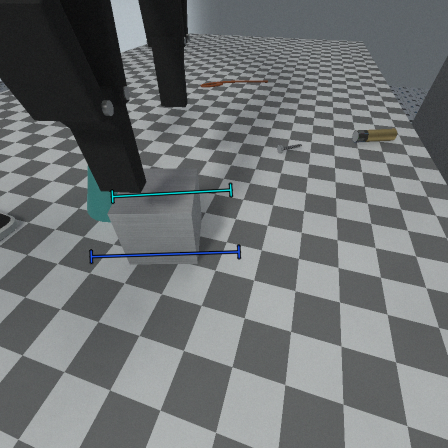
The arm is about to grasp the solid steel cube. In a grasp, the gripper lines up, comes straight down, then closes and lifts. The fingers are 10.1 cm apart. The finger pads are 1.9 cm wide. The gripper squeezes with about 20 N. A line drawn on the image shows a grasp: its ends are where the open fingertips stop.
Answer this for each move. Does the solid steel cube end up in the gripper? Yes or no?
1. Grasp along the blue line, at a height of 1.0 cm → Yes
